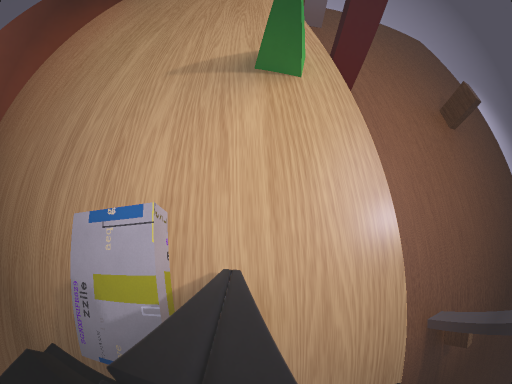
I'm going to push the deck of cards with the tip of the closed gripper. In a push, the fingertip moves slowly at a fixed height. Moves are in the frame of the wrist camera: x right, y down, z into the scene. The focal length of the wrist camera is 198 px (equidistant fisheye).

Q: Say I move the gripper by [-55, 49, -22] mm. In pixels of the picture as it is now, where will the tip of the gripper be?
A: [137, 350]

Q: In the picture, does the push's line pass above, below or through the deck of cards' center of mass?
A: Below it

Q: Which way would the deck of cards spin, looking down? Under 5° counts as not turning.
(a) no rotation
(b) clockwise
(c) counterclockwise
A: b
